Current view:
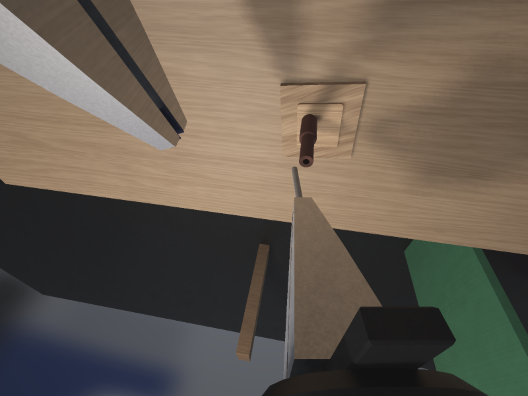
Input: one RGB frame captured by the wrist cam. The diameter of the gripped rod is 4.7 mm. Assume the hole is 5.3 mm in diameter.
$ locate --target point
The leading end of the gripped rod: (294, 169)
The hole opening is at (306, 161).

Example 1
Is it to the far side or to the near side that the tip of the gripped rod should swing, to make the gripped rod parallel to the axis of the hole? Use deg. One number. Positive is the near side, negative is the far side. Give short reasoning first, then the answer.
Tip at (294, 169)
30 mm back along its center line: (298, 194)
If it were straight, that would be at (290, 196)
The difference has a component of 2.4 px to the near side
At about 1.05 px/mm, that's 2.4 / 1.05 = 2.3 mm
Its rear end leans asin(2.3 / 30) = 4° that way, so its tip points to the far side
Answer: +4

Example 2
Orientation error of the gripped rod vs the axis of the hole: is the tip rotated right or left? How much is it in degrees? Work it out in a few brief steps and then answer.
Tip at (294, 169)
30 mm back along its center line: (298, 194)
If it were straight, that would be at (290, 196)
The difference has a component of 7.6 px right
At about 1.48 px/mm, that's 7.6 / 1.48 = 5.1 mm
Its rear end leans asin(5.1 / 30) = 10° that way, so its tip points left
Answer: Left, 10 deg

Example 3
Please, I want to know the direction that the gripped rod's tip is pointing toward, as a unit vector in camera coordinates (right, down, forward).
[0.00, -0.66, 0.75]

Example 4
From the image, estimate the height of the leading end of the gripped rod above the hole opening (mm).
7.9 mm

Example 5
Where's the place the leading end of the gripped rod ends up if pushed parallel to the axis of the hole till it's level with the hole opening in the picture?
(295, 162)
